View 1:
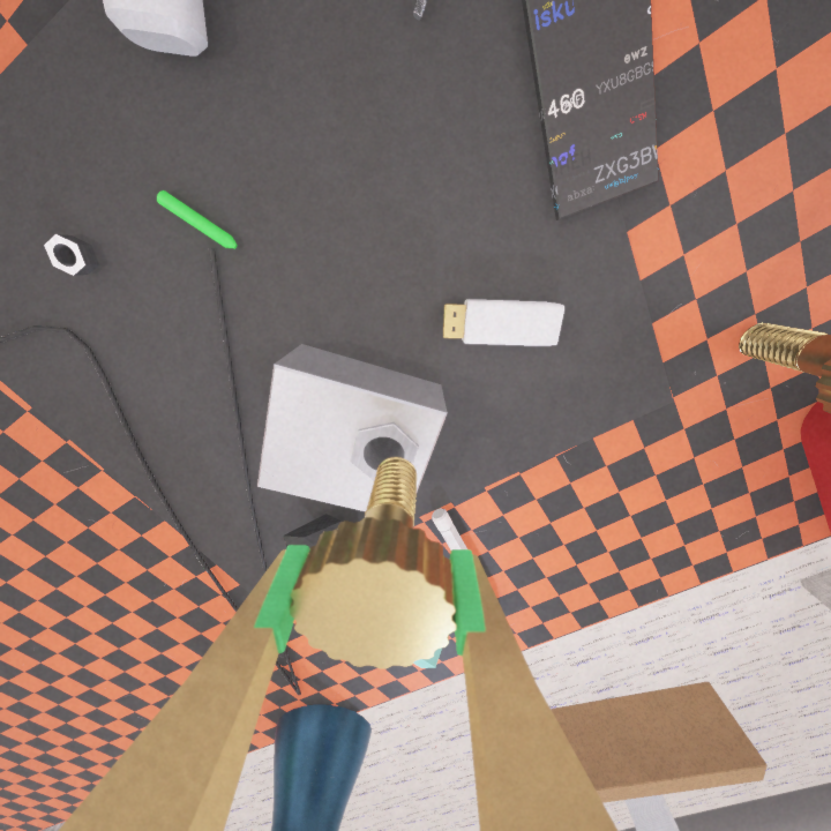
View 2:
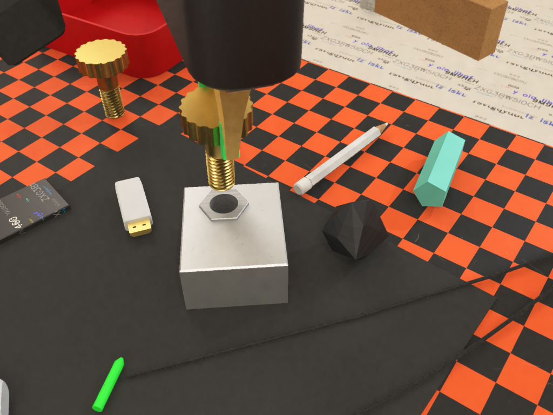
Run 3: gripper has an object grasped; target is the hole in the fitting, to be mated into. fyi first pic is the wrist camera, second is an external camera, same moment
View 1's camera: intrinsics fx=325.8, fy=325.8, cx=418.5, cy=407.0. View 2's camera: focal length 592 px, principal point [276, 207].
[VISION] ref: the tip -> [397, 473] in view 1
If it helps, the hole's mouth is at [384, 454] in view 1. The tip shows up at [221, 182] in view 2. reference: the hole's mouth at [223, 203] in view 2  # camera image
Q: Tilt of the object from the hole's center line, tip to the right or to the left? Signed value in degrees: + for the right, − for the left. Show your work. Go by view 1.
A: Tip at [397, 473]
50 mm back along its center line: [376, 594]
If it were straight, that would be at [386, 594]
The difference has a component of 10.5 px to the left
At about 4.08 px/mm, that's 10.5 / 4.08 = 2.6 mm
Its tail end leans asin(2.6 / 50) = 3° that way, so its tip points to the right
Answer: 3

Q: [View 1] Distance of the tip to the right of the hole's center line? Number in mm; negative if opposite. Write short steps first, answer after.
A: Tip at [397, 473], hole at [384, 454]
Gap along the axis ≈ 11.0 mm
Pushed straight in, it lands at [398, 457]
Its miss has a component of 14.8 px to the right
Scale that way ≈ 2.41 px/mm
Offset = 14.8 / 2.41 = 6.1 mm
Answer: 6.1

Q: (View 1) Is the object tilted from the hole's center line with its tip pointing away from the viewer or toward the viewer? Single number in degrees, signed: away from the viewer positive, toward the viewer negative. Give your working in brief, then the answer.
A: If it were straight, the object would be seen about 36° from end-on
It's seen about 36° from end-on
Its tail end leans 36 - 36 = 0°
Answer: 0
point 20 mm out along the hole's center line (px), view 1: [379, 485]
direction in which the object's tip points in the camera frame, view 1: [0.04, -0.41, 0.91]
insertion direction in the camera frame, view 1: [-0.01, -0.41, 0.91]
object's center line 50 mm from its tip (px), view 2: [216, 114]
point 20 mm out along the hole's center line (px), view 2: [221, 178]
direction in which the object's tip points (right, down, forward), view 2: [-0.01, 0.69, 0.72]
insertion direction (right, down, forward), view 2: [0.01, 0.72, 0.69]
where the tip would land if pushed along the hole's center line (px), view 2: [223, 196]
